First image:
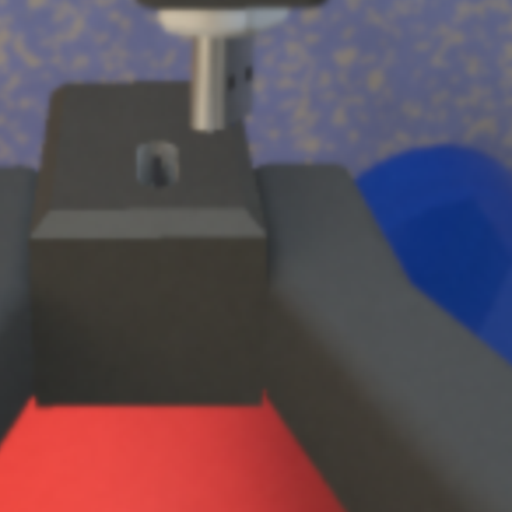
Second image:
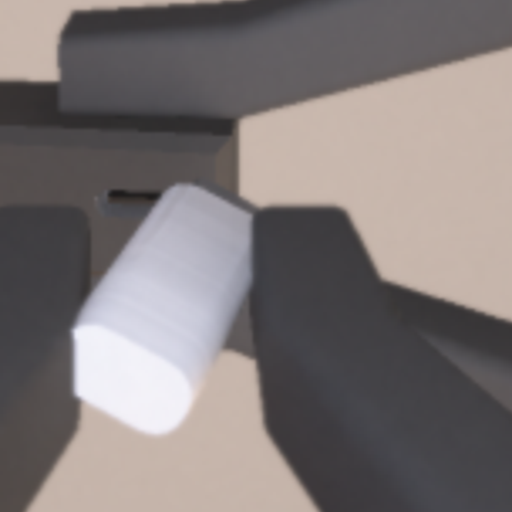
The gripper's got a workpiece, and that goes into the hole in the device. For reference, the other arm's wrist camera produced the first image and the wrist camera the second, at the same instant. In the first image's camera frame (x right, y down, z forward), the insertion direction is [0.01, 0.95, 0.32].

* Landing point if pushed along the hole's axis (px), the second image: (234, 171)
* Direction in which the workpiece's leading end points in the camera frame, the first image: [-0.02, 0.99, 0.17]

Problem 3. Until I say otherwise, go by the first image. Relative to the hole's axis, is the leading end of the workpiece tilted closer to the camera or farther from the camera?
Closer

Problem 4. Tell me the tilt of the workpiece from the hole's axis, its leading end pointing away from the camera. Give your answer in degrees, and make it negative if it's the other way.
-9

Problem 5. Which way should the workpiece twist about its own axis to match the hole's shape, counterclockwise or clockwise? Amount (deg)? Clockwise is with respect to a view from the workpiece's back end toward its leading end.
Counterclockwise, 24°
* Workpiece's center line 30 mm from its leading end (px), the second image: (145, 343)
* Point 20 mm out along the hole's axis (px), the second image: (108, 293)

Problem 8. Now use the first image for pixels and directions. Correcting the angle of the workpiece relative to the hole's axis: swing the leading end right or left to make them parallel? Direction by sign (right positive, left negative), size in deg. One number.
1
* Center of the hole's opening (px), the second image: (136, 205)

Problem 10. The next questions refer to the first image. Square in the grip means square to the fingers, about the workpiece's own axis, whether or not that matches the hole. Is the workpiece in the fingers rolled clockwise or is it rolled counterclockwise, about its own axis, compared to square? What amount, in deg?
Clockwise, 24°

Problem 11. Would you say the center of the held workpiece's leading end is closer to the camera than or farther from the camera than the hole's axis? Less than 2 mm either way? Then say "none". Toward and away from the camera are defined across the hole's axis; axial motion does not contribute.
Closer

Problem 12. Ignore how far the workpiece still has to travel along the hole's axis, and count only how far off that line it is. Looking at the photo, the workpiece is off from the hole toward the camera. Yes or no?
Yes
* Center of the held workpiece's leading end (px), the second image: (229, 201)
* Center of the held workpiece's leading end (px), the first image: (222, 122)
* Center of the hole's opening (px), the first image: (157, 163)
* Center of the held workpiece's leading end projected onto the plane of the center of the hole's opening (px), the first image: (221, 220)
